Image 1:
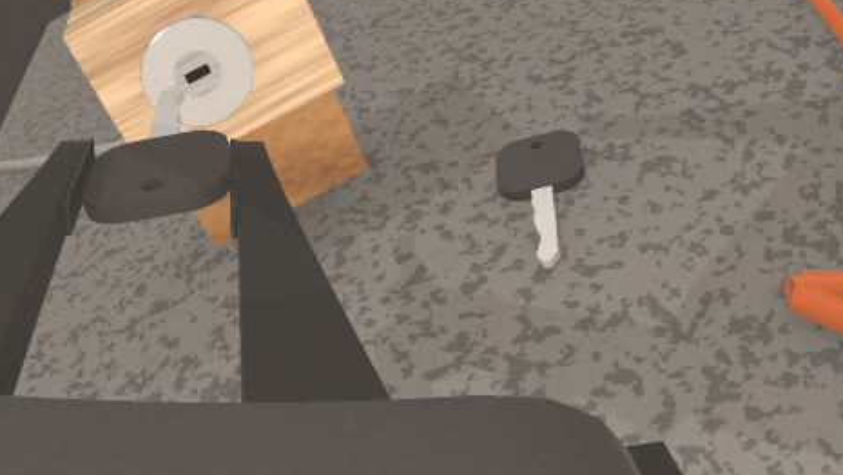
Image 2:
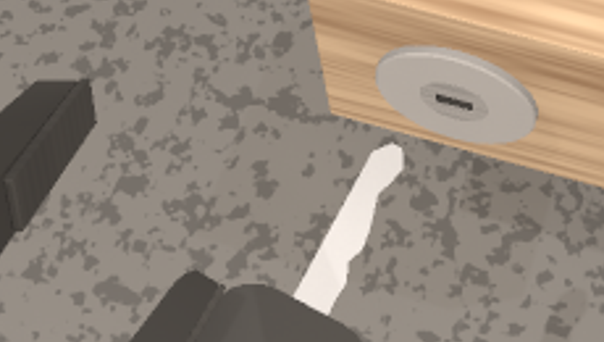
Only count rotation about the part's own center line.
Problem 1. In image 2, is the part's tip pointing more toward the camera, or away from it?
away
